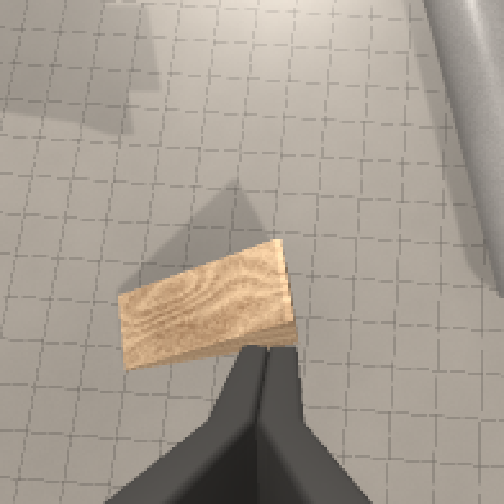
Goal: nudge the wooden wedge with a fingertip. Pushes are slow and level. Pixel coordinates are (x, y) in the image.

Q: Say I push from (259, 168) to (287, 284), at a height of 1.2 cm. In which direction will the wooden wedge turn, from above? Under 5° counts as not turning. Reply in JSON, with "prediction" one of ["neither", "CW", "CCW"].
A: {"prediction": "CW"}
